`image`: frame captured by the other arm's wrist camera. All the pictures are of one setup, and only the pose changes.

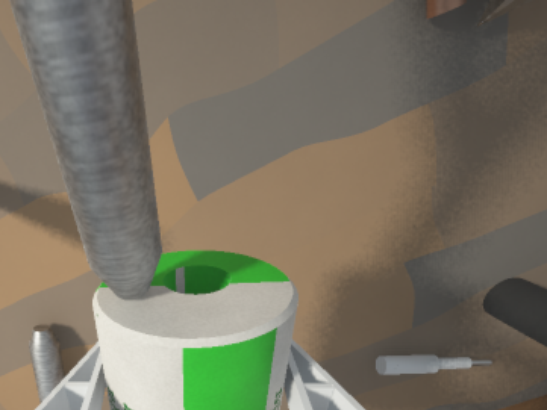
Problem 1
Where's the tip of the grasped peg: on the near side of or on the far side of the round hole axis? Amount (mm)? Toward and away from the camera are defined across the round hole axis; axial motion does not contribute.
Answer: near side, 7.8 mm

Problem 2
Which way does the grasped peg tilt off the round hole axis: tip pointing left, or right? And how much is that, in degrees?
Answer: right, 3 degrees

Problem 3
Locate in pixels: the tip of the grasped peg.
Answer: (131,288)

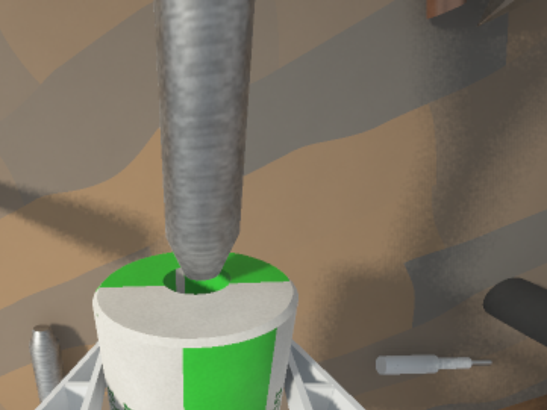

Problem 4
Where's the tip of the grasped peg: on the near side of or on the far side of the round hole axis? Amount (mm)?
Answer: near side, 2.9 mm

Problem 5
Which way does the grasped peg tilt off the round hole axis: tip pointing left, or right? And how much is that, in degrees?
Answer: 0 degrees

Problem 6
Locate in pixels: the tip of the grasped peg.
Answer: (201,272)

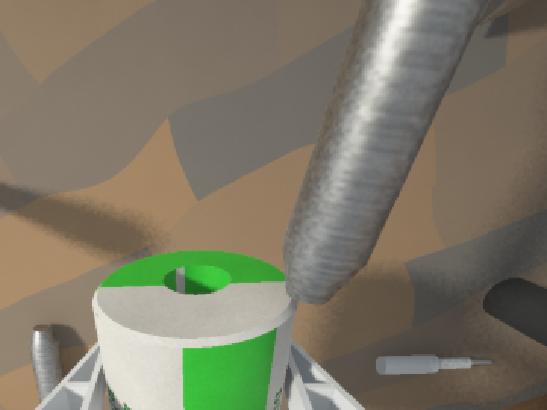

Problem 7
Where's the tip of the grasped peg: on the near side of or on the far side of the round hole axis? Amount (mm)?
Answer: near side, 9.9 mm

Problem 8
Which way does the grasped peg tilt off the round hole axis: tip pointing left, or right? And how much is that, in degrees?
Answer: left, 11 degrees

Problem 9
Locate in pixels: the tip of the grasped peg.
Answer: (306,296)

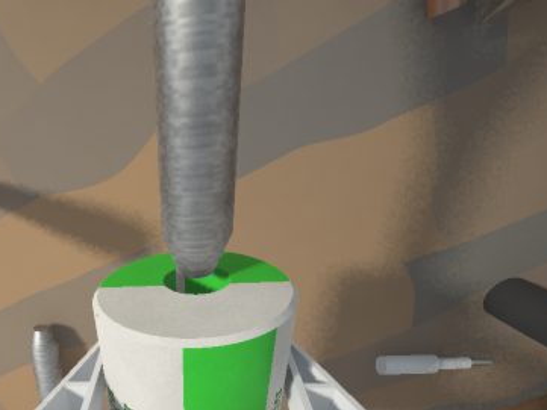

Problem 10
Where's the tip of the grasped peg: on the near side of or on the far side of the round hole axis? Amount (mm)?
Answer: 0.0 mm

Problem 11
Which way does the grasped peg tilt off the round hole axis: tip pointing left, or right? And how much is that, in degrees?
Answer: 0 degrees

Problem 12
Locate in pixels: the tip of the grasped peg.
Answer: (196,271)

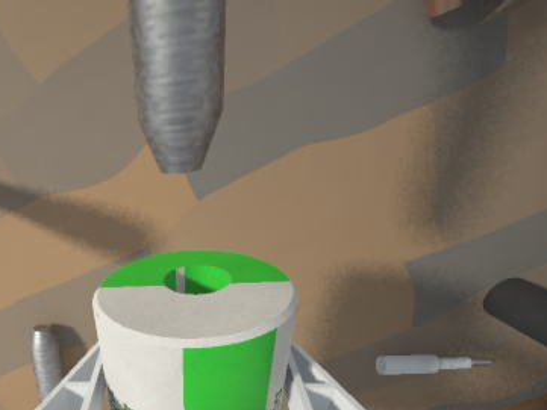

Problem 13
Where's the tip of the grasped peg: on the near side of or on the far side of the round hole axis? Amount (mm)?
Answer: near side, 5.2 mm

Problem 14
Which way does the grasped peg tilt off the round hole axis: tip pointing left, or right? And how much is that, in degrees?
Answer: right, 1 degree

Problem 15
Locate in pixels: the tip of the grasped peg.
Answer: (180,169)

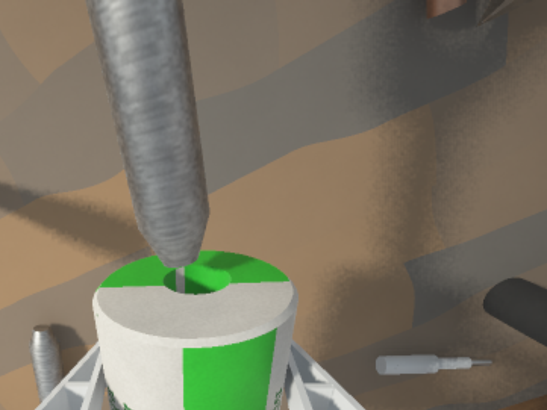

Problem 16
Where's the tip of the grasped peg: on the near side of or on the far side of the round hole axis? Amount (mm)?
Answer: near side, 2.1 mm

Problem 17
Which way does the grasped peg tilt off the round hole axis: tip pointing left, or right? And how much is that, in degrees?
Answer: right, 8 degrees

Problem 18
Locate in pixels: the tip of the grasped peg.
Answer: (180,260)

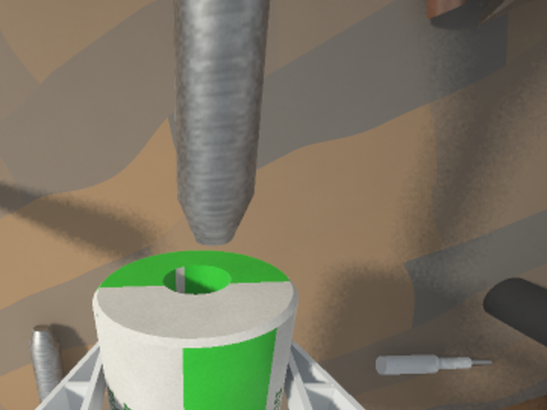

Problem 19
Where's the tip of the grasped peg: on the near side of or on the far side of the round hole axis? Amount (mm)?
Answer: near side, 0.5 mm

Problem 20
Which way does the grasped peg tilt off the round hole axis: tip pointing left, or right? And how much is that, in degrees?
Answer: 0 degrees

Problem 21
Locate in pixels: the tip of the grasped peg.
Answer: (213,239)

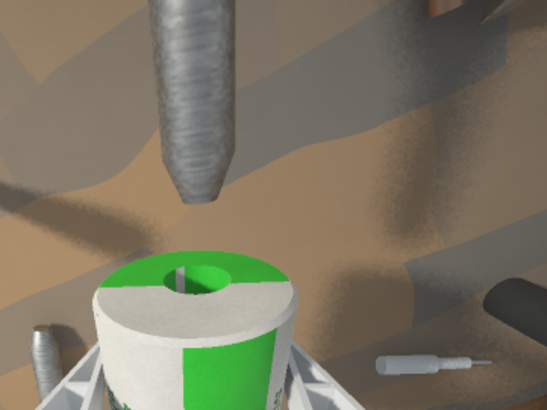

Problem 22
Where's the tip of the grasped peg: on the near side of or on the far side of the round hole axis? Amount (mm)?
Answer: far side, 8.3 mm

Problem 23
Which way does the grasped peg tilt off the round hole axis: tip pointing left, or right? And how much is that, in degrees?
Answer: right, 3 degrees

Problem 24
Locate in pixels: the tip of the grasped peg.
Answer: (200,199)
